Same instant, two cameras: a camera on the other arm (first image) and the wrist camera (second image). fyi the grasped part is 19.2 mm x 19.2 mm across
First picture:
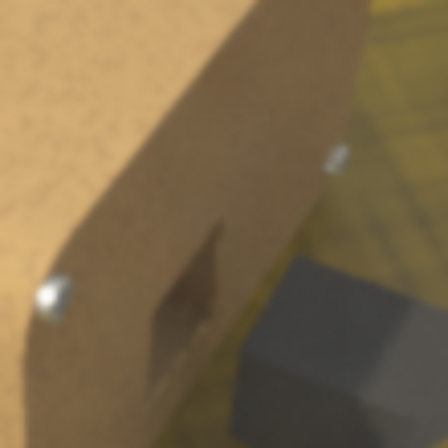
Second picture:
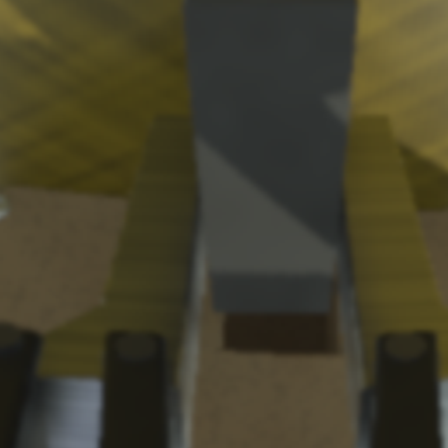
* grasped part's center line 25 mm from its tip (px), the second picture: [270, 201]
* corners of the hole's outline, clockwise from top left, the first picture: [224, 216], [212, 316], [146, 410], [153, 313]
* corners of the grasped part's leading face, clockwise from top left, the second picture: [219, 222], [322, 222], [326, 311], [215, 311]
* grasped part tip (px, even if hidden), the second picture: [270, 266]
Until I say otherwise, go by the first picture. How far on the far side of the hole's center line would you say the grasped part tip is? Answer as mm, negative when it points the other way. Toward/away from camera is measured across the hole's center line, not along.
+4
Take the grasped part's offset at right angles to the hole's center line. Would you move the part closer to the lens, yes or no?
Yes
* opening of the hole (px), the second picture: [281, 303]
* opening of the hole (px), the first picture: [184, 314]
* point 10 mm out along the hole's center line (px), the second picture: [284, 282]
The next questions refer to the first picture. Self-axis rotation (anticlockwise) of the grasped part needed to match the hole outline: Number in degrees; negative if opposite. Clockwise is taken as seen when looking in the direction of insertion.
-2
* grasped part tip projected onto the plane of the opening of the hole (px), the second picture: [268, 290]
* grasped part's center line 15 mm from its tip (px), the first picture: [361, 385]
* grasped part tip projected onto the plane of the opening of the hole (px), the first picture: [191, 316]
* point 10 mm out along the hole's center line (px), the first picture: [249, 342]
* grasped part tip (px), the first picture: [260, 345]
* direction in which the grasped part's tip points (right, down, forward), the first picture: [-0.89, -0.38, 0.24]
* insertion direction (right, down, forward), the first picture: [-0.87, -0.41, 0.27]
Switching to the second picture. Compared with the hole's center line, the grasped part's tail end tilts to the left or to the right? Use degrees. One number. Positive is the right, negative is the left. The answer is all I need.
-2
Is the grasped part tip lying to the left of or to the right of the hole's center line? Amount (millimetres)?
3 mm left
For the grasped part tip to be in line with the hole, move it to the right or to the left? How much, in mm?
3 mm right
